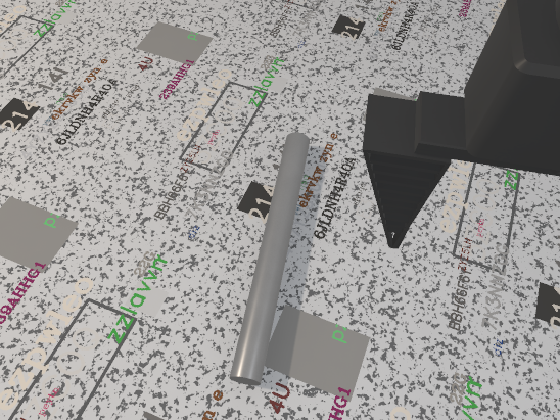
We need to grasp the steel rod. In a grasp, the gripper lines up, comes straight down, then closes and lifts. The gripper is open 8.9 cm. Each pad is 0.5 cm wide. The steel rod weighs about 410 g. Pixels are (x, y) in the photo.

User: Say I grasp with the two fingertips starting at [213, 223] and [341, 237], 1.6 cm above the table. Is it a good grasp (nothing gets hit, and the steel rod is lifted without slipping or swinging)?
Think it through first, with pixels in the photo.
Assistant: Way in: clear.
The fingers overlap it by 0.3 cm from their tips.
They meet a corner or a slope.
That's too steep for friction to hold.
Answer: No
